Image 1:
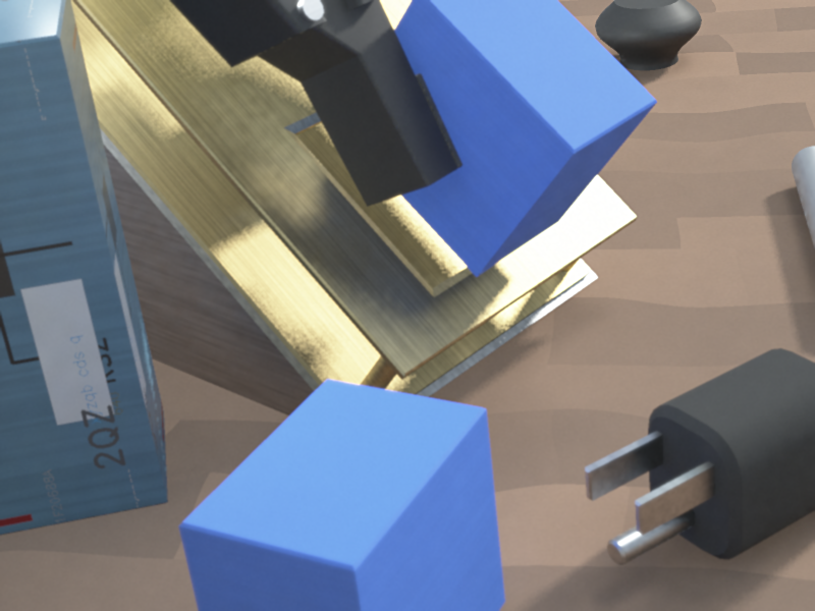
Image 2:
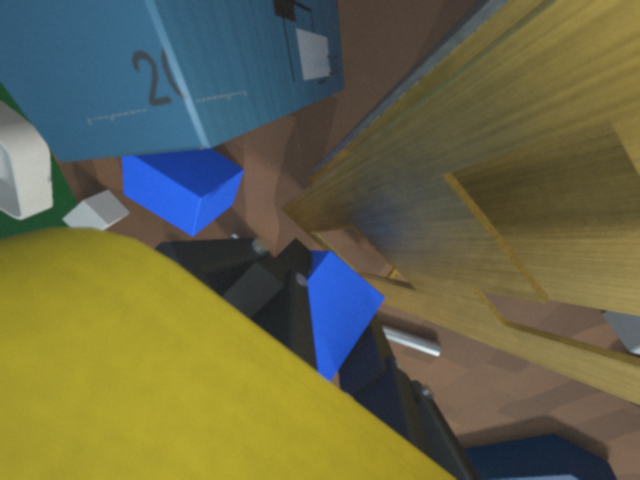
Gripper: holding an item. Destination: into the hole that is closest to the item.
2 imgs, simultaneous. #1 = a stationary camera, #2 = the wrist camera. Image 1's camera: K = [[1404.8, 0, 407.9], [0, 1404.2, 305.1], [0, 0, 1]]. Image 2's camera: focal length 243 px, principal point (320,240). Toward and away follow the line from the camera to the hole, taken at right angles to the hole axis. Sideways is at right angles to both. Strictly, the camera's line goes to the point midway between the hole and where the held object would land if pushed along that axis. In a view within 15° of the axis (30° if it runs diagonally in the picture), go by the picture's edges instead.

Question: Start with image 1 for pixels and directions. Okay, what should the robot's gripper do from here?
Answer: Tilt the item's rear end 2.3 degrees nearer to the camera, pivoting on its leading end. Shift the item 6.0 mm to the left and 2.0 mm further from the camera. Then push it straight in.
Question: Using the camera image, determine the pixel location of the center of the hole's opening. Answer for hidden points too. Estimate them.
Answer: (414,180)
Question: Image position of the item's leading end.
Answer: (449,177)
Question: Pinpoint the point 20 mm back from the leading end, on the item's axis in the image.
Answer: (491,116)
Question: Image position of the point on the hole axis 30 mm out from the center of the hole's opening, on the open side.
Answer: (471,91)
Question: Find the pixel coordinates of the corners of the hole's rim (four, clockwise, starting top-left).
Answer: (296,131), (395,83), (527,227), (434,286)
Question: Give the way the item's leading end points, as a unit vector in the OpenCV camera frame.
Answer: [-0.41, 0.55, 0.73]
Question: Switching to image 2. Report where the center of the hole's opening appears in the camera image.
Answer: (354,256)
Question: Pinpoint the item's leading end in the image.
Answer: (337,269)
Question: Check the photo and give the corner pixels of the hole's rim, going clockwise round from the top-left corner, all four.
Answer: (314,234), (353,229), (410,286), (355,273)
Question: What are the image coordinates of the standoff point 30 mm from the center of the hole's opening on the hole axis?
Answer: (312,309)
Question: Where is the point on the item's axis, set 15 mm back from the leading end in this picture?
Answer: (318,295)
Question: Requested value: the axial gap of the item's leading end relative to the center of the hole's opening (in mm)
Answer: 8.5
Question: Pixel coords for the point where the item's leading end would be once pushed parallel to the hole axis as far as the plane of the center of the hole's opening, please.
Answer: (348,255)
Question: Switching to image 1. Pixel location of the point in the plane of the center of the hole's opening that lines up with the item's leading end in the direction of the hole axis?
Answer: (433,200)
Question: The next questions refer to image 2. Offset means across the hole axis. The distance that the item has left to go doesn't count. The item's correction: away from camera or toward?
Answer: Toward the camera.
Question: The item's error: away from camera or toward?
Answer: Away from the camera.
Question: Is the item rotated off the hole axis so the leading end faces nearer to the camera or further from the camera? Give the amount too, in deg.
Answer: 0.8 degrees nearer
